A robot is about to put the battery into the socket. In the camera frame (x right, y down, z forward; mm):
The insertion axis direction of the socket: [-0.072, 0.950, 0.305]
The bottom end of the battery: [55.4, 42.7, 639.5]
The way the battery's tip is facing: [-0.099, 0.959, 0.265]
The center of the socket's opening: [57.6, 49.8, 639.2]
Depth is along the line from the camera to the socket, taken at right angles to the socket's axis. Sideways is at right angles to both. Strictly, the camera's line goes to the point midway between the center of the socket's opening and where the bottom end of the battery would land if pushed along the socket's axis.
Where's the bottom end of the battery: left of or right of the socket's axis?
Left

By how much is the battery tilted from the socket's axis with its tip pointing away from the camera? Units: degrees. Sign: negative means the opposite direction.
-3

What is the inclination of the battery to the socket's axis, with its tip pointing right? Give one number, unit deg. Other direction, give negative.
-1

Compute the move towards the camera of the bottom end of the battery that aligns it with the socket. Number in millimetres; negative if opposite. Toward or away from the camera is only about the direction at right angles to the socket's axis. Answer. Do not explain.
2
